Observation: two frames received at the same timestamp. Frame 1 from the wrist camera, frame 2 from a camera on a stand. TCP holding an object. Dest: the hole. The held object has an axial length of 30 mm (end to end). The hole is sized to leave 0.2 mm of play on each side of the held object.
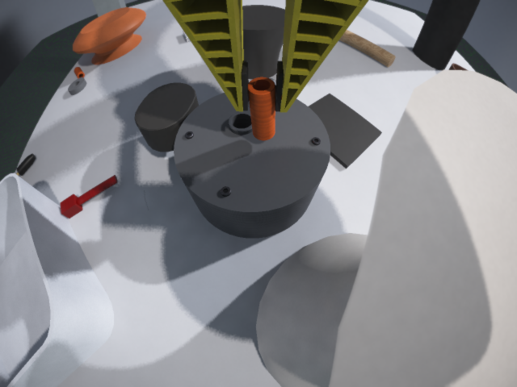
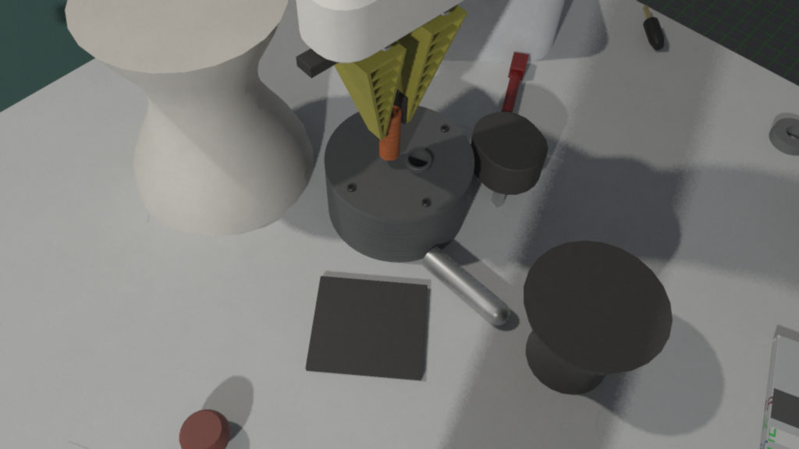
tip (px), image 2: (389, 153)
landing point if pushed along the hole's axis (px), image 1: (263, 136)
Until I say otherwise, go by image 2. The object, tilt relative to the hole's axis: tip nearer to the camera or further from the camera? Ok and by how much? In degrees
4° nearer
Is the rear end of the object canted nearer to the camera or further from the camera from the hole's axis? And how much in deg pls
4° further
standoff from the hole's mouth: 4 mm
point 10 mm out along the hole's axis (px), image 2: (419, 146)
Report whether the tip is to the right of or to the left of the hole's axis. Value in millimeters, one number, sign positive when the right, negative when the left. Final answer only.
-16
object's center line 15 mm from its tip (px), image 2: (390, 133)
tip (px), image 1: (263, 131)
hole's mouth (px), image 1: (241, 120)
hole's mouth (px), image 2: (418, 159)
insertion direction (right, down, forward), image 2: [-0.03, 0.56, 0.83]
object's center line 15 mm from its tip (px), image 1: (262, 110)
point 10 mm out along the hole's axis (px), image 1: (240, 107)
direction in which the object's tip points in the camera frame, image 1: [0.05, 0.40, 0.92]
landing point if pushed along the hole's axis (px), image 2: (389, 158)
